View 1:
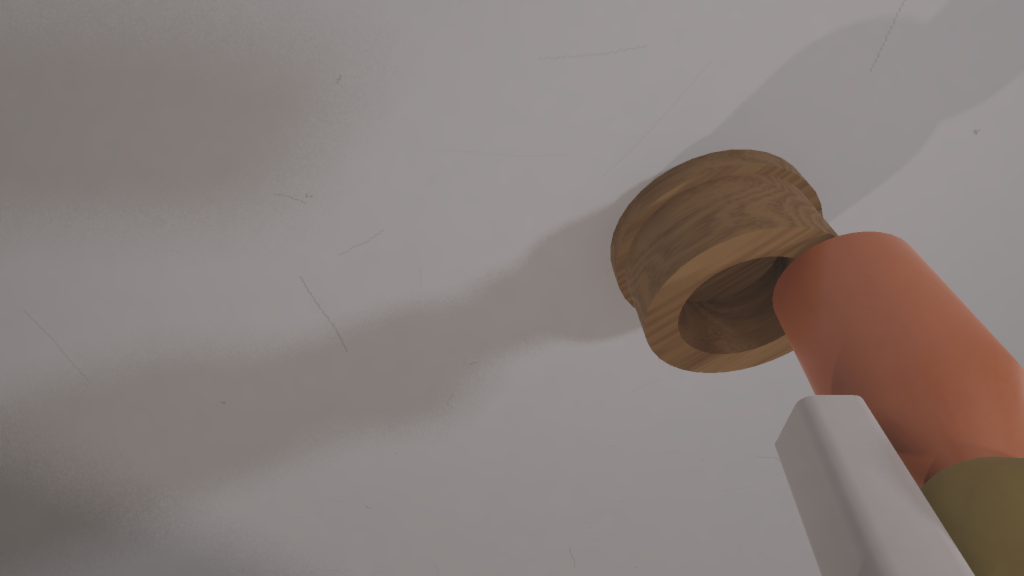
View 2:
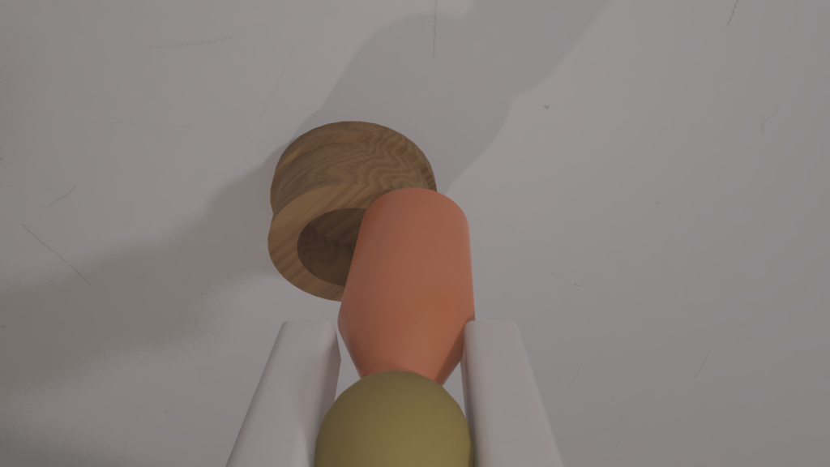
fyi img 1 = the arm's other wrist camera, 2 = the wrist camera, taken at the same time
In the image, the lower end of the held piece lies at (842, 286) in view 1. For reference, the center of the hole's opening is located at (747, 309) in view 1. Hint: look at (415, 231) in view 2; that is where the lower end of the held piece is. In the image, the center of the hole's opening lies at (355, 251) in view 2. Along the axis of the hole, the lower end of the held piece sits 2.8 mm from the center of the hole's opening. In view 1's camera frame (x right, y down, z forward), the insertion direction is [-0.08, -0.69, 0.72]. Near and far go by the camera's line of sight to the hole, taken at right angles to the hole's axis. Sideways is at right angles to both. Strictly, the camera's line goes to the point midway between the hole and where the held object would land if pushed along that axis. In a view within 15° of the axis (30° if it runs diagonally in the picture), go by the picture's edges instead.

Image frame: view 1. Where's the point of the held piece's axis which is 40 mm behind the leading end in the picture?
(971, 476)

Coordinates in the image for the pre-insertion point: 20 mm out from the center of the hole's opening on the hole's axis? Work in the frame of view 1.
(793, 392)

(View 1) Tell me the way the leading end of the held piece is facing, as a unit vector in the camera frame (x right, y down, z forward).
[0.06, -0.63, 0.78]

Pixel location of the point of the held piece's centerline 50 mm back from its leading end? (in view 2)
(395, 449)

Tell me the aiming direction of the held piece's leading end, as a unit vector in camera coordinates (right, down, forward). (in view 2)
[0.06, -0.63, 0.78]

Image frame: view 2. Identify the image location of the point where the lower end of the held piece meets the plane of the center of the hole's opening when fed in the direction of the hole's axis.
(414, 223)

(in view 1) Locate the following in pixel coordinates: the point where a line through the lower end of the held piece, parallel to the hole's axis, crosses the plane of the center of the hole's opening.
(834, 276)

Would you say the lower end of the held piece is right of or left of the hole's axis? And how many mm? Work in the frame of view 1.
Right, 16.5 mm

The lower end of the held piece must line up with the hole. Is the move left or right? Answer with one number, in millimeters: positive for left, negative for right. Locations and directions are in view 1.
16.5

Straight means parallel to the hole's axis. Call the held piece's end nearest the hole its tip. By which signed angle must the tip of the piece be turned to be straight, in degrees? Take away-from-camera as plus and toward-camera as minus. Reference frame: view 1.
-9°

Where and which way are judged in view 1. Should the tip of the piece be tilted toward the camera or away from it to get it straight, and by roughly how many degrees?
Toward the camera, 9°

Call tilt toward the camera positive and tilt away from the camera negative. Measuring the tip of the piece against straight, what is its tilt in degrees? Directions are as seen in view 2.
-5°

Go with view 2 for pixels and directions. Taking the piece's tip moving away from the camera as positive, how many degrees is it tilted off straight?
5°
